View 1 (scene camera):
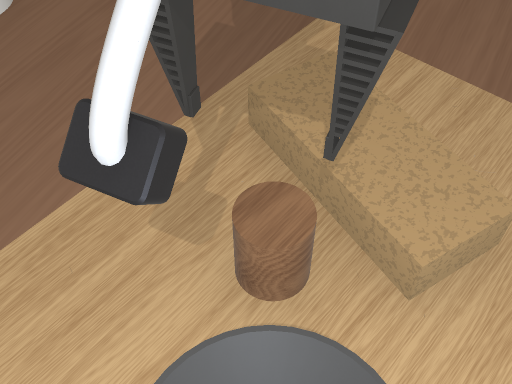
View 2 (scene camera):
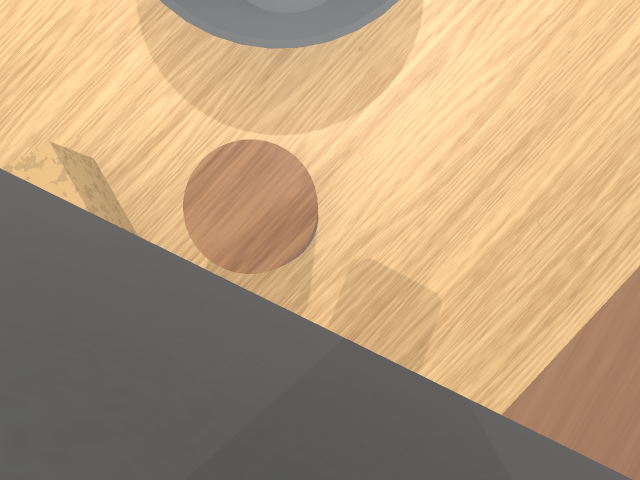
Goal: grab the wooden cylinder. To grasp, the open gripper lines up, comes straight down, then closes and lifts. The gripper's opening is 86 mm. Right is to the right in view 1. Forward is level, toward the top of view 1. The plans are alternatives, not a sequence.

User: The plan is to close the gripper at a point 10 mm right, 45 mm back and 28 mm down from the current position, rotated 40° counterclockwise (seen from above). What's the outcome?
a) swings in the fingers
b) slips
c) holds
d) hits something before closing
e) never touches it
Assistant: c

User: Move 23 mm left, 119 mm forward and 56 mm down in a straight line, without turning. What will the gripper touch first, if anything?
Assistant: The box

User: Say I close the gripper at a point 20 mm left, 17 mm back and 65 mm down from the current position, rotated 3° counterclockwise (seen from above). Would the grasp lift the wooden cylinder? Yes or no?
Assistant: No

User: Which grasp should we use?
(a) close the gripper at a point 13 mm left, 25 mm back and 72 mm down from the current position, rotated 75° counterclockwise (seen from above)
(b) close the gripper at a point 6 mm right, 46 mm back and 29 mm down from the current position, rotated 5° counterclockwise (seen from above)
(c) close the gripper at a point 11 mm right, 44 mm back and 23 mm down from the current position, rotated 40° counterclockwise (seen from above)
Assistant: (b)

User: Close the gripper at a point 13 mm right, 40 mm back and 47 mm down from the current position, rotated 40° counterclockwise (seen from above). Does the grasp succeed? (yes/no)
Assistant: yes

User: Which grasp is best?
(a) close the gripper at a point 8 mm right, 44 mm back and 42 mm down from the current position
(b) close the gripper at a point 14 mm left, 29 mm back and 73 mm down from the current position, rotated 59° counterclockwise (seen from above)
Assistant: (a)

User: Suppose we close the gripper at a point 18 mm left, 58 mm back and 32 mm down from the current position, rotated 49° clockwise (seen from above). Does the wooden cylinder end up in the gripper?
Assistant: No

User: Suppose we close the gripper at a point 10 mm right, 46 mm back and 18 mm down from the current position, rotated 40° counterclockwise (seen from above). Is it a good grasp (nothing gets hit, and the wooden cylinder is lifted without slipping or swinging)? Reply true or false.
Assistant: false

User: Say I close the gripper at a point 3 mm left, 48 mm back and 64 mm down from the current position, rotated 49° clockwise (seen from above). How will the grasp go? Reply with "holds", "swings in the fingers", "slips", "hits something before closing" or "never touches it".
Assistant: holds

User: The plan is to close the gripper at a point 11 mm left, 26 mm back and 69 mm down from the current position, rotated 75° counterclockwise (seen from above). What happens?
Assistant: It slips out as the fingers close.

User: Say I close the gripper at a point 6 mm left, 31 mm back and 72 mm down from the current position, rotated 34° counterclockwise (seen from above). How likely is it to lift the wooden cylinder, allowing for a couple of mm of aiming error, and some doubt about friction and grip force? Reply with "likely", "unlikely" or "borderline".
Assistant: borderline

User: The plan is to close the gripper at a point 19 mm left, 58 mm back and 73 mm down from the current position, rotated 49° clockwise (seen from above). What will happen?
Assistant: A finger hits the bowl on the way in.
